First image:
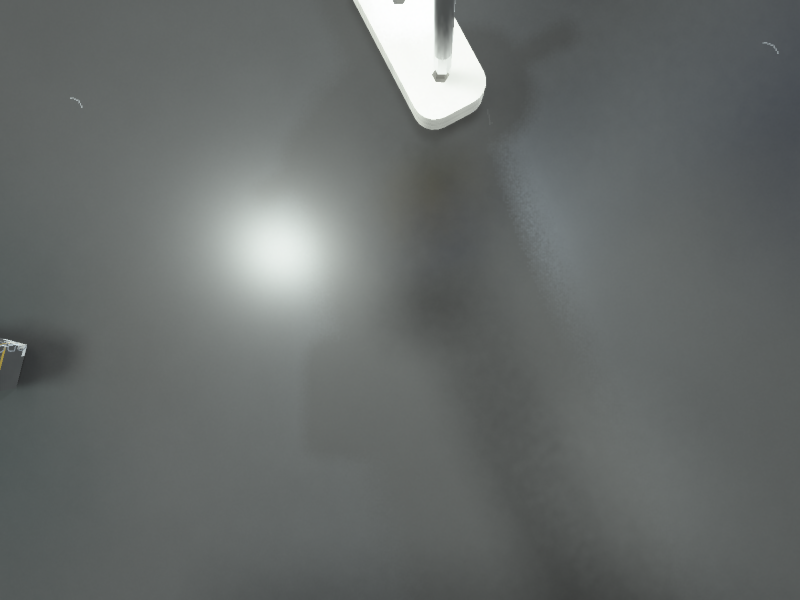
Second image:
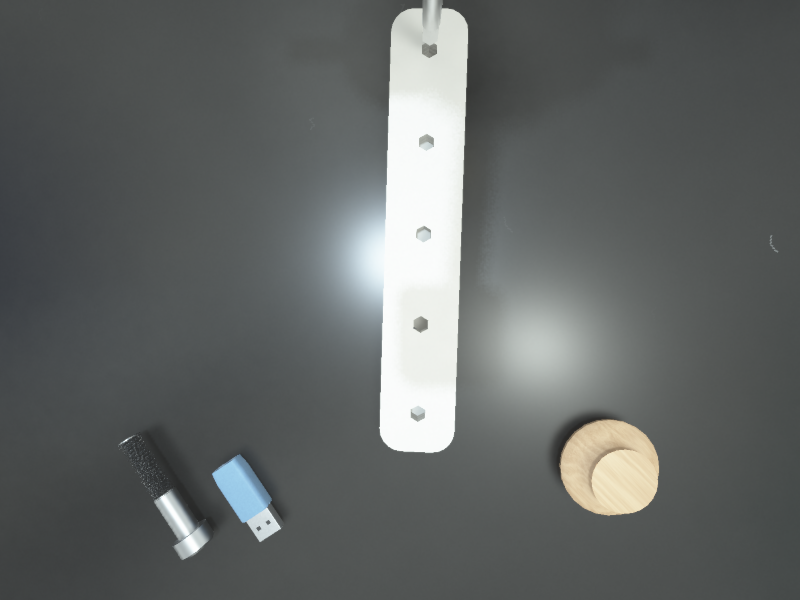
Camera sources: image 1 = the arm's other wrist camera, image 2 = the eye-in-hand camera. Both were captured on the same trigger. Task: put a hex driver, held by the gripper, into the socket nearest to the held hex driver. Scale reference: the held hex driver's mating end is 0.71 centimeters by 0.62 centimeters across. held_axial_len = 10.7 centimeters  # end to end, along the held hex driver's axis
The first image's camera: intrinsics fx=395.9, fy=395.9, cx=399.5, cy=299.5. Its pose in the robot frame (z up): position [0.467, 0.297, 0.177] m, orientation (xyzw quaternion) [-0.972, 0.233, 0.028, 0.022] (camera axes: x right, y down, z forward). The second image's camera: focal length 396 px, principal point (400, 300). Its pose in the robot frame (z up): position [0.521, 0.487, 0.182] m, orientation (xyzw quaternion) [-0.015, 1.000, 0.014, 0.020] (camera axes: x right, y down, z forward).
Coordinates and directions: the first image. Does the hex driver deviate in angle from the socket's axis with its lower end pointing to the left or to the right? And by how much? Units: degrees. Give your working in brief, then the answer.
Lower end at (442, 67)
30 mm back along its center line: (444, 10)
If it were straight, that would be at (446, 12)
The difference has a component of 2.2 px to the left
At about 2.99 px/mm, that's 2.2 / 2.99 = 0.7 mm
Its rear end leans asin(0.7 / 30) = 1° that way, so its lower end points to the right
=> right, 1 deg
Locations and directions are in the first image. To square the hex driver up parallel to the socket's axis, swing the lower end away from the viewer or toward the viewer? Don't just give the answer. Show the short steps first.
If it were straight, the hex driver would be seen about 32° from end-on
It's seen about 34° from end-on
Its rear end leans 34 - 32 = 2° away from the viewer, so its lower end points toward the viewer
=> away
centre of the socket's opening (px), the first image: (440, 74)
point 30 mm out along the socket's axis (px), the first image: (443, 23)
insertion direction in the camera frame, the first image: [0.06, 0.03, 1.00]
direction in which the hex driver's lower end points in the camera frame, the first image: [0.09, 0.06, 0.99]
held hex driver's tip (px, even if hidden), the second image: (430, 37)
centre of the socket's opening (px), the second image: (429, 49)
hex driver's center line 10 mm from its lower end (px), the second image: (431, 21)
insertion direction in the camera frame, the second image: [0.04, -0.03, 1.00]
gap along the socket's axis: 6.5 mm
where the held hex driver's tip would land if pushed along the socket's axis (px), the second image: (429, 46)
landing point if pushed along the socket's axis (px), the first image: (441, 76)
